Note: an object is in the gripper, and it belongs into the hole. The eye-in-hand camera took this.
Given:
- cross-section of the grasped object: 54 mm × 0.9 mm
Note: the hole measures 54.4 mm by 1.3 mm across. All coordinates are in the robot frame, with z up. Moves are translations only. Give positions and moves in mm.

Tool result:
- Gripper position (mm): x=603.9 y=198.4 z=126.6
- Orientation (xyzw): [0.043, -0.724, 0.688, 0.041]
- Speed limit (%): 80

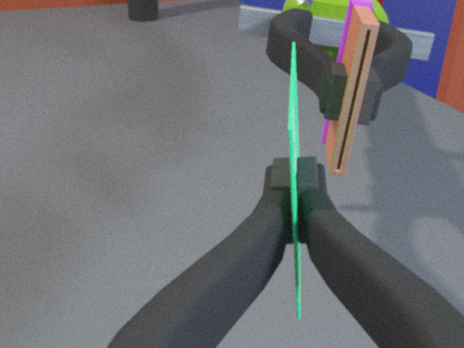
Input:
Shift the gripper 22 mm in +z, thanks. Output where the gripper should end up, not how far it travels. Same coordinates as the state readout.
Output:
x=603.9 y=198.4 z=148.6
